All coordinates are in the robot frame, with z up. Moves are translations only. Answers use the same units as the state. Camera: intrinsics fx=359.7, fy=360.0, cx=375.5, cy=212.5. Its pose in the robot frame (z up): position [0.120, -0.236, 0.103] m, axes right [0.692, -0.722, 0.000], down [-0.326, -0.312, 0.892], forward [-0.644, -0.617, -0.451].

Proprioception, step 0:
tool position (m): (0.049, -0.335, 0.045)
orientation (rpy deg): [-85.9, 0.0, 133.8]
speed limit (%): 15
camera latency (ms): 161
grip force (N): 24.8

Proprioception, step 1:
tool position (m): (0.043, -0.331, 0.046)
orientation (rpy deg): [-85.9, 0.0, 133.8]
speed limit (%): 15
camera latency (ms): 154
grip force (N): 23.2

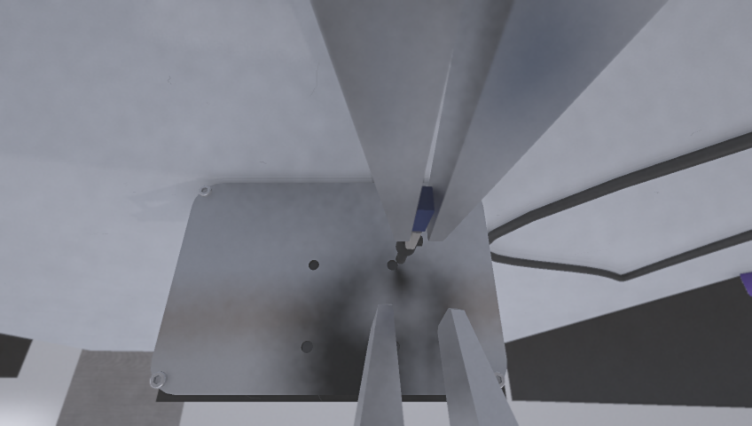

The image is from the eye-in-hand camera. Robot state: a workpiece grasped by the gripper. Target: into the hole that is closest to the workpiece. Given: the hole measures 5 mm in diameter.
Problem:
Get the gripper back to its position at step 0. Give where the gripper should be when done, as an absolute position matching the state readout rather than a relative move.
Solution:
(0.049, -0.335, 0.045)

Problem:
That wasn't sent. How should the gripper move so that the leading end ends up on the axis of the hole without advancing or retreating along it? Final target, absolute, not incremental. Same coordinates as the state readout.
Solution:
(0.041, -0.329, 0.046)
